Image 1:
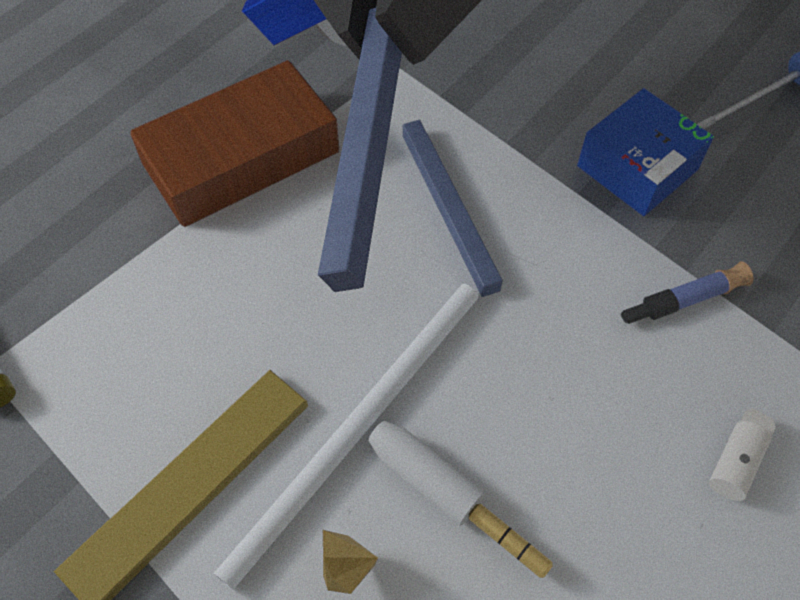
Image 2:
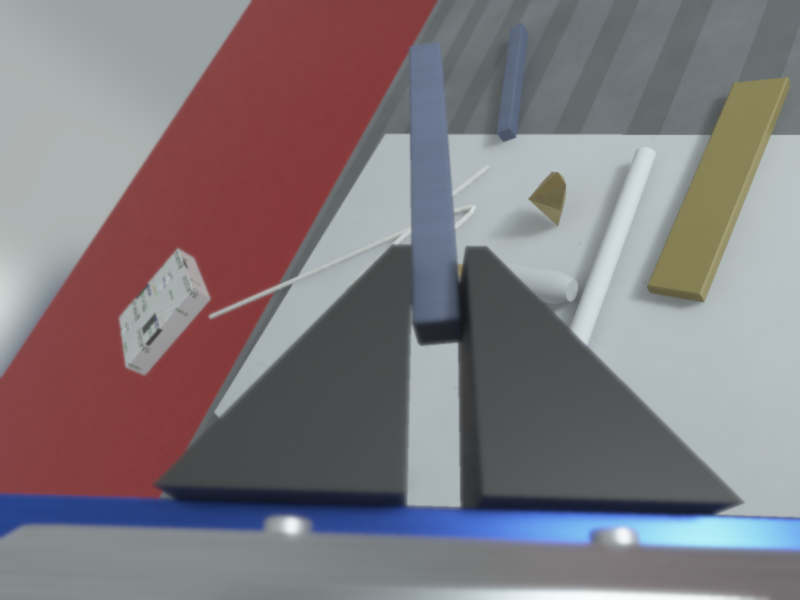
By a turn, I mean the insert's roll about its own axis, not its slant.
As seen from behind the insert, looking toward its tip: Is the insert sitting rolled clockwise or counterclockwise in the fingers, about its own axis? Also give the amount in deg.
counterclockwise, 10°
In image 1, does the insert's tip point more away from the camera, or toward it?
toward
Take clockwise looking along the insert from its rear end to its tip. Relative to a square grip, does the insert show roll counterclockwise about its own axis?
yes
